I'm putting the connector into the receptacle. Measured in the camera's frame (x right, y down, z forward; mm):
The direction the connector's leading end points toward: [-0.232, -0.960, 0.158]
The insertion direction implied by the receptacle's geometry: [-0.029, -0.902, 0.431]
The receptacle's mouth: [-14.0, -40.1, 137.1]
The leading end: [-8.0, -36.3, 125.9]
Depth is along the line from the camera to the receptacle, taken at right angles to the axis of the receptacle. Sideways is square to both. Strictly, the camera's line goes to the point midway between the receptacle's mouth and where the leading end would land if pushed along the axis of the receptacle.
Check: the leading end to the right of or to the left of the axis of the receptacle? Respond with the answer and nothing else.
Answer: Right
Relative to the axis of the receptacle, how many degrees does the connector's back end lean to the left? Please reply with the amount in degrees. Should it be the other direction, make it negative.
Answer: -13
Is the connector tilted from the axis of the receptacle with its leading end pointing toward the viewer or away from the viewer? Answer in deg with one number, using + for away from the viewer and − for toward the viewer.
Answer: -15
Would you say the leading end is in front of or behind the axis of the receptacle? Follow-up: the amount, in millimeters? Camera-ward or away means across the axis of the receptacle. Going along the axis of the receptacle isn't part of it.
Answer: In front, 9.0 mm
